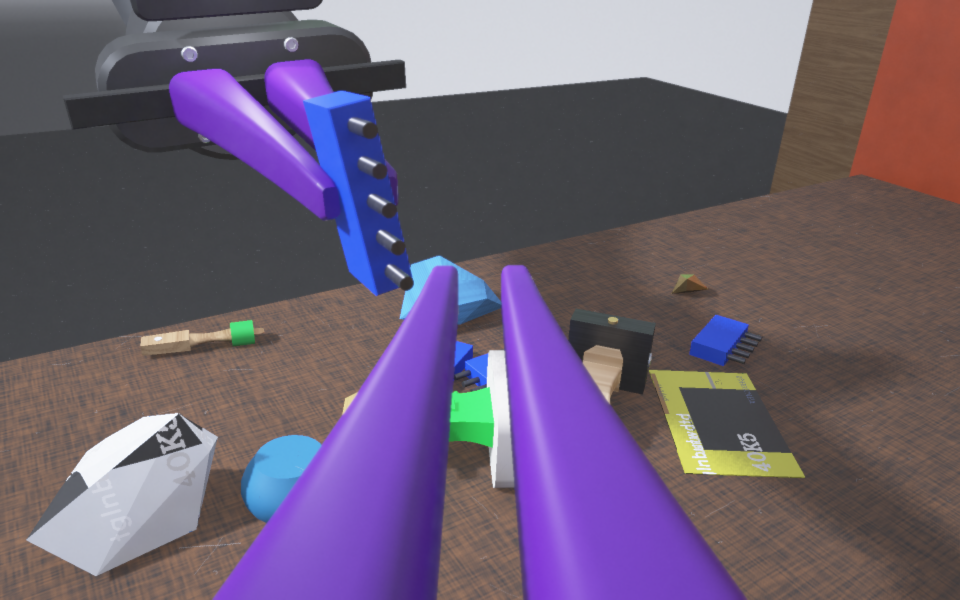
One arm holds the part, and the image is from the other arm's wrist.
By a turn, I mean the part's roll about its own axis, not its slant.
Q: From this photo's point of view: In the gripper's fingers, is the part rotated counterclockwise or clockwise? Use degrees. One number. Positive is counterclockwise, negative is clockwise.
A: 7

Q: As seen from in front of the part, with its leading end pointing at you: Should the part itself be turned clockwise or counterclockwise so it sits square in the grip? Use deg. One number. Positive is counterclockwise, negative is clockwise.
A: -7
